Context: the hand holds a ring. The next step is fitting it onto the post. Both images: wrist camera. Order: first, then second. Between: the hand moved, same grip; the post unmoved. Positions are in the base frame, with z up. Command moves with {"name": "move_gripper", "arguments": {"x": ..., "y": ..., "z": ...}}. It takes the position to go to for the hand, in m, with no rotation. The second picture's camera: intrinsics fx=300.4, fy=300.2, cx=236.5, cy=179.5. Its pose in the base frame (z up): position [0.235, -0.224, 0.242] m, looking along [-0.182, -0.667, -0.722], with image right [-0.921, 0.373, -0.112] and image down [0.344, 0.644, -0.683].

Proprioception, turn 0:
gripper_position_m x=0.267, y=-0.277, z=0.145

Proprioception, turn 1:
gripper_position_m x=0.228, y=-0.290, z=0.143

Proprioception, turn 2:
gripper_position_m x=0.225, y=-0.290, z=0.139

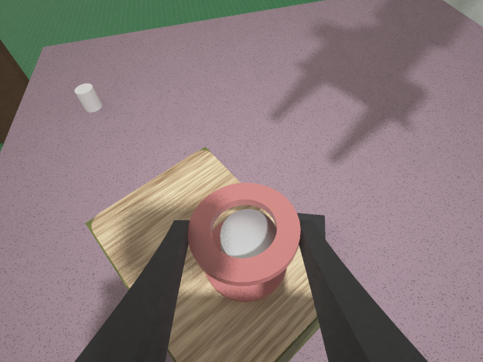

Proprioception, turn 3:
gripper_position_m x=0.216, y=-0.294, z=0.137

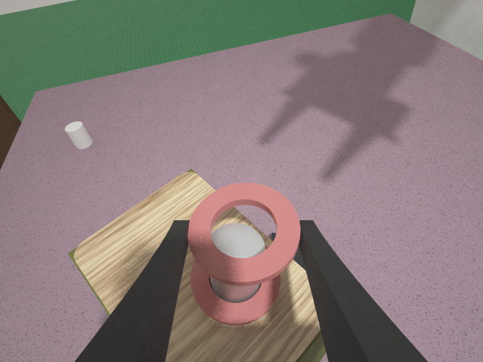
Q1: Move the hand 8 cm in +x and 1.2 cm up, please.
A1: {"name": "move_gripper", "arguments": {"x": 0.296, "y": -0.294, "z": 0.149}}
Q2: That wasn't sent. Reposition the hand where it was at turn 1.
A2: {"name": "move_gripper", "arguments": {"x": 0.228, "y": -0.290, "z": 0.143}}
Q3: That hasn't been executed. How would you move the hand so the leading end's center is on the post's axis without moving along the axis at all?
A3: {"name": "move_gripper", "arguments": {"x": 0.221, "y": -0.291, "z": 0.137}}
